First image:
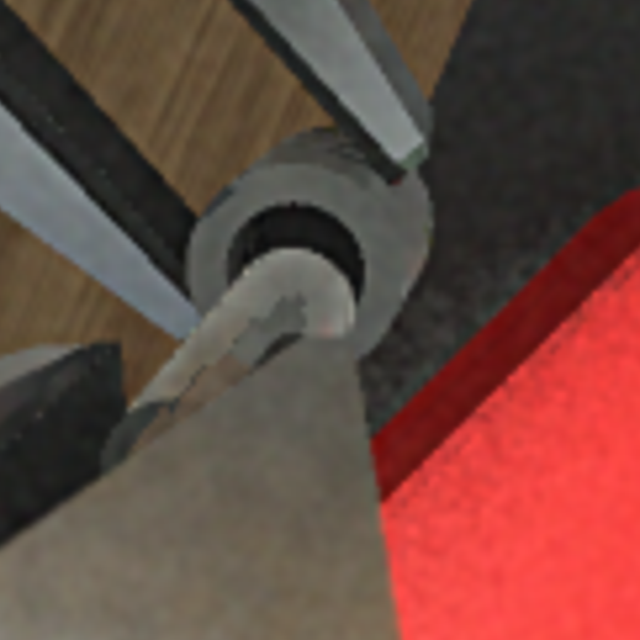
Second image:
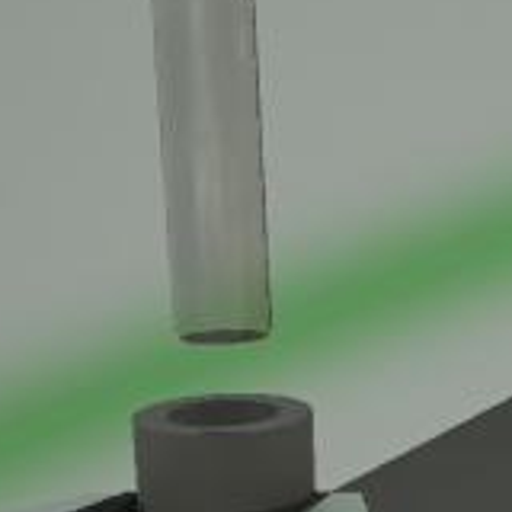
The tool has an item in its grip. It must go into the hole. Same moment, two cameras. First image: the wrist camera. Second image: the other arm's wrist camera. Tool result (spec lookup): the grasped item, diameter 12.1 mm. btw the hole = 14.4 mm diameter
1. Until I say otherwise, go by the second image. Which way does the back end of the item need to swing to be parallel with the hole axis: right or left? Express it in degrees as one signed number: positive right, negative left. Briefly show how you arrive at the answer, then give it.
Leading end at (223, 336)
30 mm back along its center line: (208, 92)
If it were straight, that would be at (210, 92)
The difference has a component of 1.3 px left
At about 8.47 px/mm, that's 1.3 / 8.47 = 0.2 mm
Its back end leans asin(0.2 / 30) = 0° that way
Final answer: 0
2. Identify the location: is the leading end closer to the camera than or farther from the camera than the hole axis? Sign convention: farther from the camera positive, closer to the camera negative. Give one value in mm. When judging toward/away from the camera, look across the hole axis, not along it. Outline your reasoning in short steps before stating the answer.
The second image: leading end at (223, 336), hole at (223, 412)
The first image: leading end at (293, 306), hole at (295, 271)
Let g be the gap along the axis, d the offset away from the second image's camera, and s the offset to the right in the second image
s ≈ 0.6 mm
In the second image it looks 9.6 mm out along the axis: 0.97 g + 0.23 d = 9.6
In the first image it looks 2.1 mm across the axis (right is positive): 1.0 d + 0.02 s = 2.1
Solving: g = 9.4 mm, d = 2.1 mm
Final answer: 2.1
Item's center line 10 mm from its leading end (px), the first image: (278, 329)
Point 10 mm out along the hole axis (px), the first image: (279, 290)
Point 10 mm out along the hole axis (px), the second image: (218, 334)
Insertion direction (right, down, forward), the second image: [0.00, 0.97, 0.25]
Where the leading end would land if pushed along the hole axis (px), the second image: (227, 408)
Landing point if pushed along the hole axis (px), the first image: (308, 288)
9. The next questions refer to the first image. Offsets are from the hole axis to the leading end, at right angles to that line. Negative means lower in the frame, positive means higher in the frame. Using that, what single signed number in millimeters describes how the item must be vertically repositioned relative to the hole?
+1.7 mm
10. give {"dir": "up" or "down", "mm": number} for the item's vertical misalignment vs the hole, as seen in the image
{"dir": "down", "mm": 1.7}
